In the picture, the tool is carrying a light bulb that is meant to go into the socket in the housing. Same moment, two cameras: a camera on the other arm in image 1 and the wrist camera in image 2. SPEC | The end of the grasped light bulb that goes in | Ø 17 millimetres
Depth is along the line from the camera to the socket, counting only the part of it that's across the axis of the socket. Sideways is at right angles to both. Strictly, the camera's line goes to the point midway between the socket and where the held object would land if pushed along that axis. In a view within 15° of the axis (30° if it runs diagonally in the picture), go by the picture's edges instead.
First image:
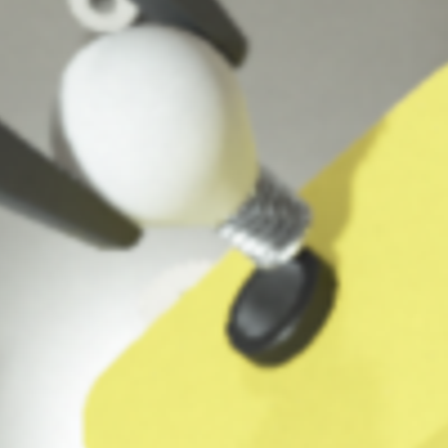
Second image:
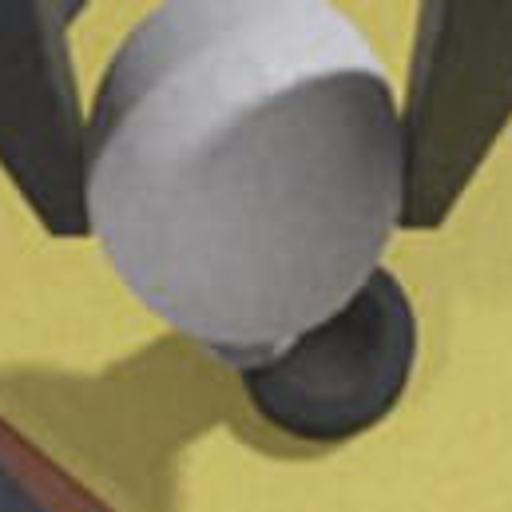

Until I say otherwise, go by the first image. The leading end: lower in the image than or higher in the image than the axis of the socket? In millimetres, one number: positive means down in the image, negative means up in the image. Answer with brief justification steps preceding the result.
Leading end at x=284, y=235, socket at x=269, y=297
Gap along the axis ≈ 4.8 mm
Pushed straight in, it lands at x=299, y=248
Its miss has a component of 57.8 px up in the image
Scale that way ≈ 4.83 px/mm
Offset = 57.8 / 4.83 = 12.0 mm
=> -12.0

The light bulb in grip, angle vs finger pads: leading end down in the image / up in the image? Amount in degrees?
0 degrees

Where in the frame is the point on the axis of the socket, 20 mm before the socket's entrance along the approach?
x=201, y=246

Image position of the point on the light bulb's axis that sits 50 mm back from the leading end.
x=106, y=91

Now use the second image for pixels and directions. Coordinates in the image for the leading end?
x=246, y=313

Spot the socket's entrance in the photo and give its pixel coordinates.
x=327, y=336

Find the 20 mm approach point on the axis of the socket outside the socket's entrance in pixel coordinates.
x=334, y=275

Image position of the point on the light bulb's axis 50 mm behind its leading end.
x=242, y=119

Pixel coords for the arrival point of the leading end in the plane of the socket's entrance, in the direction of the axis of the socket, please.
x=246, y=327

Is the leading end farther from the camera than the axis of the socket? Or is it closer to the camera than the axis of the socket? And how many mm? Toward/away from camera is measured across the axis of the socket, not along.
Farther, 0.9 mm
